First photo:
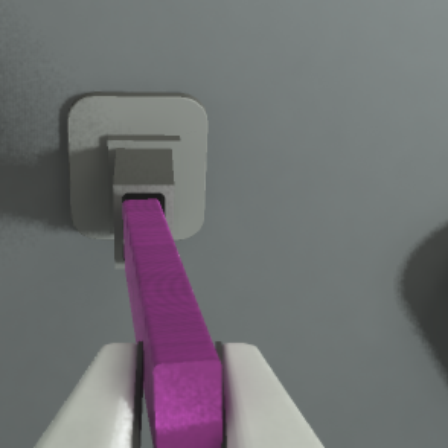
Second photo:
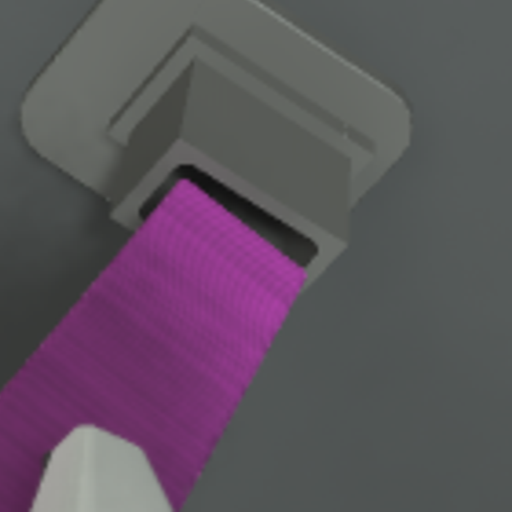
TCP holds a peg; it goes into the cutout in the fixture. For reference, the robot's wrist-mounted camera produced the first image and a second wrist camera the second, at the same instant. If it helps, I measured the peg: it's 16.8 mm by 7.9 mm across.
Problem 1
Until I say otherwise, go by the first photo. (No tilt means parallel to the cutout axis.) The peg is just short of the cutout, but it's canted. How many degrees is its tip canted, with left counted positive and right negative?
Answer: +4°
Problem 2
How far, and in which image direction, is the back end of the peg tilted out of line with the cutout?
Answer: 4° to the right
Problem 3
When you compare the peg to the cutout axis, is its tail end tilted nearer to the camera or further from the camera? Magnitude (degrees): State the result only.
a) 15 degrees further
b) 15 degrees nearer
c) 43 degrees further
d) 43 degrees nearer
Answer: b
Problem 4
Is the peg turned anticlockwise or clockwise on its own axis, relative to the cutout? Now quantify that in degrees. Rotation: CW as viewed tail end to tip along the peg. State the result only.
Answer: anticlockwise, 1 degree
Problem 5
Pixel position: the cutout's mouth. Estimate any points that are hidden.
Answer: (143, 228)
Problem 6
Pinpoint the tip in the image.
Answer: (142, 237)
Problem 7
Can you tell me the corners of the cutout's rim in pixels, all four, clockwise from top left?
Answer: (121, 192), (165, 192), (164, 262), (122, 262)
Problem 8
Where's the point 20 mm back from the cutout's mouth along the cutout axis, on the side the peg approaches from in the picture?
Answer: (143, 282)
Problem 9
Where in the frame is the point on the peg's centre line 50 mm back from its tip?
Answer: (166, 335)
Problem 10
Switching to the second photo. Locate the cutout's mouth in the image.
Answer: (228, 231)
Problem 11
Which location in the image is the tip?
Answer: (224, 251)
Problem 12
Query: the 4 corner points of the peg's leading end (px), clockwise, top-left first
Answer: (182, 176), (310, 274), (265, 324), (140, 226)
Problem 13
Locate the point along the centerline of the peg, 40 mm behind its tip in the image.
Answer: (111, 416)
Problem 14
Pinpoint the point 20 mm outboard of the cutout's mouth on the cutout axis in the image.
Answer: (213, 343)
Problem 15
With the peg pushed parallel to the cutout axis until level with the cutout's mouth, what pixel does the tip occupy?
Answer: (226, 233)
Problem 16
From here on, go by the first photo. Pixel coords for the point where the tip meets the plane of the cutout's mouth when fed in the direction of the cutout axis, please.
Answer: (142, 228)
